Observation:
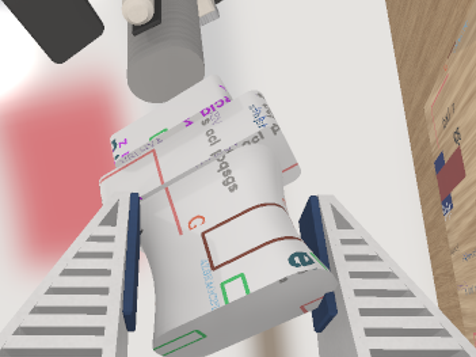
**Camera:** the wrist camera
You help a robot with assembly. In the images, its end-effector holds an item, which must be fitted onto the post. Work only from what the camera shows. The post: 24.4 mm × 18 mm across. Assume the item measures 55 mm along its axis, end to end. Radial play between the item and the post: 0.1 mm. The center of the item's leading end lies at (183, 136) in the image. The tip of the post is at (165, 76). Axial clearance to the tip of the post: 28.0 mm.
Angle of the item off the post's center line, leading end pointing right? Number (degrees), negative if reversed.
-10

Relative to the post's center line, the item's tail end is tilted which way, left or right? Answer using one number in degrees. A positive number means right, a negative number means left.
10

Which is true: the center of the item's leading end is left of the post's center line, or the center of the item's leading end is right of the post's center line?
Right

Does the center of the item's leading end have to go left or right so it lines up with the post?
Left

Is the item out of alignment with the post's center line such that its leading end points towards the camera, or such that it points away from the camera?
Away

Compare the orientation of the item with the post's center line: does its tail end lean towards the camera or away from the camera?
Towards

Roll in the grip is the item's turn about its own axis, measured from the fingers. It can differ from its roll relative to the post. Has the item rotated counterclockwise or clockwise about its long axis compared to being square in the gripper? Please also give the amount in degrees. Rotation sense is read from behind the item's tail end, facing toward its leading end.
Counterclockwise, 30 degrees

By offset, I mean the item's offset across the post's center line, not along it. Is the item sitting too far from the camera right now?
No

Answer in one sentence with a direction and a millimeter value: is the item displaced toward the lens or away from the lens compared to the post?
It is displaced 3.3 mm toward the lens.

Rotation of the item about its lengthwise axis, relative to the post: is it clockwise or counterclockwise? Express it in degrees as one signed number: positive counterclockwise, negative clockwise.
2

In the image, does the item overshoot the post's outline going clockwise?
No.

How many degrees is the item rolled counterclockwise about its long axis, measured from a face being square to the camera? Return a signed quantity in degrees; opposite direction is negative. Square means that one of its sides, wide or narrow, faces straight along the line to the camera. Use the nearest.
15

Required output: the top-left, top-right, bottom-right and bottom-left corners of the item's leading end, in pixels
(106, 137), (216, 70), (254, 135), (158, 189)

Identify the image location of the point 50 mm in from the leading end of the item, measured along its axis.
(237, 296)

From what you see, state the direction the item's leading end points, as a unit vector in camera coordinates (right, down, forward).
[-0.23, -0.78, 0.58]

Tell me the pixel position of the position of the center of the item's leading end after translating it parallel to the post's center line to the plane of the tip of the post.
(178, 67)
